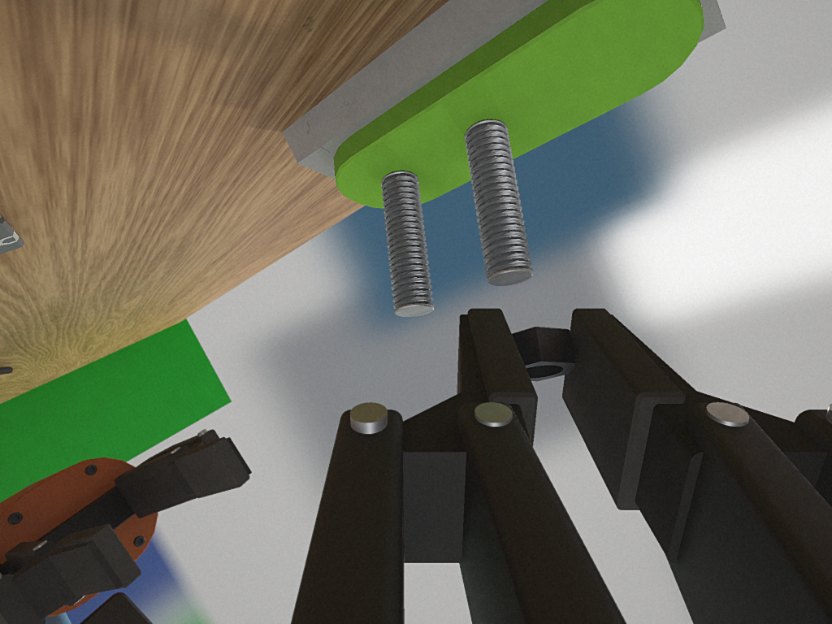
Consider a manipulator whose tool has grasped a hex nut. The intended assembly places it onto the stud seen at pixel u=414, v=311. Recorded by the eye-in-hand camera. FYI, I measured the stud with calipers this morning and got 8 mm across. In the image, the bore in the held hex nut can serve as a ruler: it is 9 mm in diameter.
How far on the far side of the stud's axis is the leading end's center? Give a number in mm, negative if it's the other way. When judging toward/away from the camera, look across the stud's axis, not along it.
6.5

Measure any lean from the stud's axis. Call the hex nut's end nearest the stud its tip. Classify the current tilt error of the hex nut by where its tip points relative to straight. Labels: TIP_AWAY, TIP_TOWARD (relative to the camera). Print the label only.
TIP_AWAY

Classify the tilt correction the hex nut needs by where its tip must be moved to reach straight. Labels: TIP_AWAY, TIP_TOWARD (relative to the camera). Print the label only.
TIP_TOWARD

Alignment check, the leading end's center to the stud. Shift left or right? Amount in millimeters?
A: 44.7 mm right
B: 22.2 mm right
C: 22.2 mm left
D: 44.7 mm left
C

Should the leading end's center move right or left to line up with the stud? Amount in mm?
Left, 22.2 mm

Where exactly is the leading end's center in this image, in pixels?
(534, 338)

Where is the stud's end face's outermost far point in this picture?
(417, 316)

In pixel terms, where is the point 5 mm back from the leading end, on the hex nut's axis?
(537, 363)

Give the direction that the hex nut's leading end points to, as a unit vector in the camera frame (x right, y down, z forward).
[-0.06, -0.92, 0.38]

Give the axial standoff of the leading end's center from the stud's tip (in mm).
7.1 mm

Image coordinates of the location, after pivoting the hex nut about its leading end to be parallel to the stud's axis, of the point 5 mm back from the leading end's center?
(538, 363)

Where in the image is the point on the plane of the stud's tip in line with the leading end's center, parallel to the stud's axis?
(528, 304)
